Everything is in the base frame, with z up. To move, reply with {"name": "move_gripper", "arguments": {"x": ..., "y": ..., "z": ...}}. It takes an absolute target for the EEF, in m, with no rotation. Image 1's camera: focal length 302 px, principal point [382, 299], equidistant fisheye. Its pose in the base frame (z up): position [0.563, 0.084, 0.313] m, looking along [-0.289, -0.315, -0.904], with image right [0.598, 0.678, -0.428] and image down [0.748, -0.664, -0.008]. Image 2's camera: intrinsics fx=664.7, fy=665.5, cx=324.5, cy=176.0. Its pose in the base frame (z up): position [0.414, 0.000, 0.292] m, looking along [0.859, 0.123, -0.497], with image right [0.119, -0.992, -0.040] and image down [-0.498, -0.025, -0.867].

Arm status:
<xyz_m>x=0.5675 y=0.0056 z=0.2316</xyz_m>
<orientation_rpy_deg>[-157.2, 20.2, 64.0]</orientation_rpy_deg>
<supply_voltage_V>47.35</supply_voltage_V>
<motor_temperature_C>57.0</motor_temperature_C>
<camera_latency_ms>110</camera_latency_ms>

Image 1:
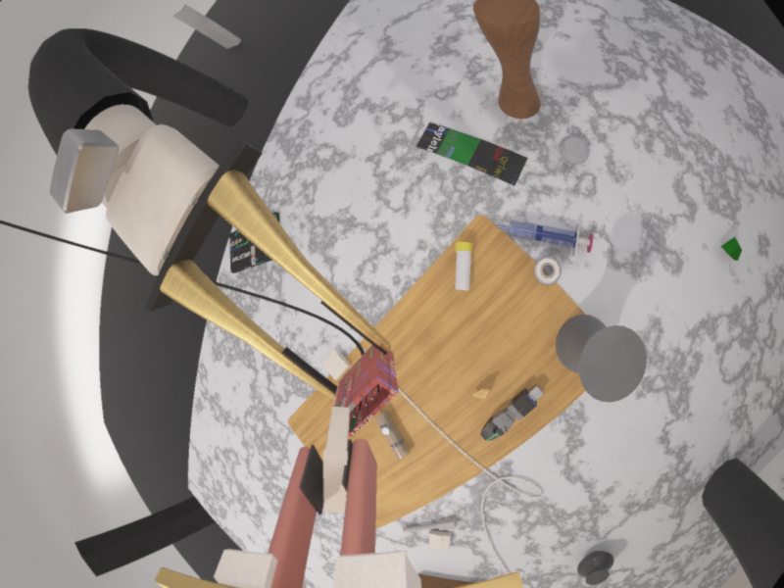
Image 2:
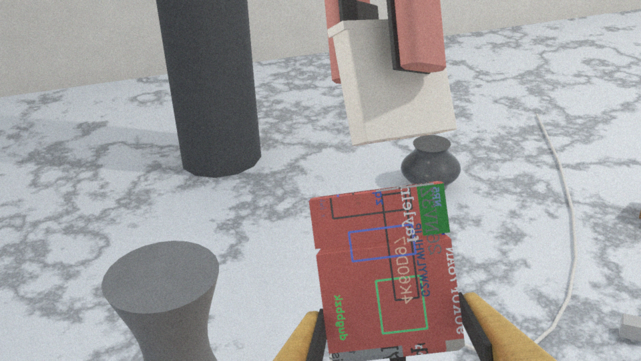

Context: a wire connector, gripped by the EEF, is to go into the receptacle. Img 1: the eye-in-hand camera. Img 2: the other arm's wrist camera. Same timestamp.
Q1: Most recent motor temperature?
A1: 57.0 C
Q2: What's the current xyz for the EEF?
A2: x=0.5675 y=0.0056 z=0.2316
